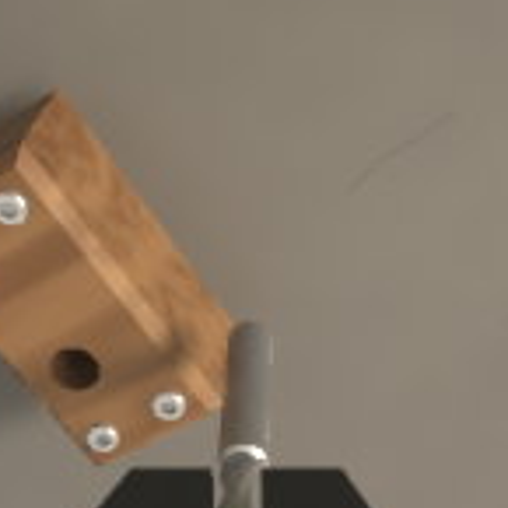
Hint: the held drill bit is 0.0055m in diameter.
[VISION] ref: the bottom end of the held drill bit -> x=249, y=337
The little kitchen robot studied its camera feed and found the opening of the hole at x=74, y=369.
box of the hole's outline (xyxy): [48, 347, 100, 390]
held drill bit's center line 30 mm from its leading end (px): x=241, y=485
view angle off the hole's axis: 37°
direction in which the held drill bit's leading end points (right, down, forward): [0.00, -0.46, 0.89]
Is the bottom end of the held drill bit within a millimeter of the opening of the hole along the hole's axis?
yes
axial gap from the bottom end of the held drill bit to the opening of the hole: 0.3 mm
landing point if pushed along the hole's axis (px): x=250, y=336
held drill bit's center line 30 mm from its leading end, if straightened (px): x=232, y=494
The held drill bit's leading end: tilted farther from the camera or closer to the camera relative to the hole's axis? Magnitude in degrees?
farther, 3°
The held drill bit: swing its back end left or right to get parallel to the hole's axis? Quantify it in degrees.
left, 1°
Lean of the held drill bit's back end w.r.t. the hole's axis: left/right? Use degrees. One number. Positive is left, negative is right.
-1
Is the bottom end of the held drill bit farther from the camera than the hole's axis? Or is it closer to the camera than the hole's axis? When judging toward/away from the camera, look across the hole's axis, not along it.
closer
